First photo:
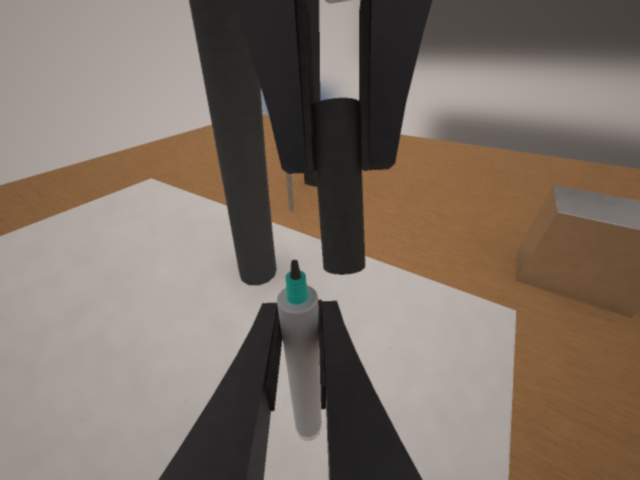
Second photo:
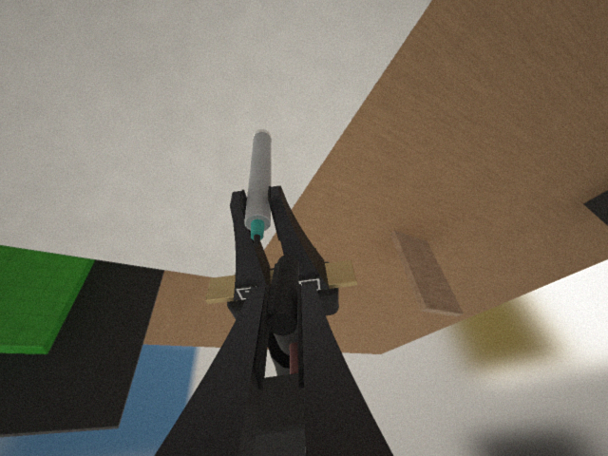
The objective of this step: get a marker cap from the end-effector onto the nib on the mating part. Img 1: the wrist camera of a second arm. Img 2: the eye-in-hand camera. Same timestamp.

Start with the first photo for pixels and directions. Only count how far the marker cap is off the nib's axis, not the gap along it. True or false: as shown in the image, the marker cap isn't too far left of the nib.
True

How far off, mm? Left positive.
-14.5 mm

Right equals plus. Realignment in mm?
-14.5 mm

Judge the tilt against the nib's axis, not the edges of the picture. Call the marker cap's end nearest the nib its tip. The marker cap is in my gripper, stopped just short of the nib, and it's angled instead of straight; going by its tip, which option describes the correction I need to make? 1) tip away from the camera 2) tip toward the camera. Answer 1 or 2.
1

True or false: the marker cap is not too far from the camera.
True

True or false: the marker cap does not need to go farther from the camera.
False

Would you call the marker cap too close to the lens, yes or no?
Yes

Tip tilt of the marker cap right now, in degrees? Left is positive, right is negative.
-3°
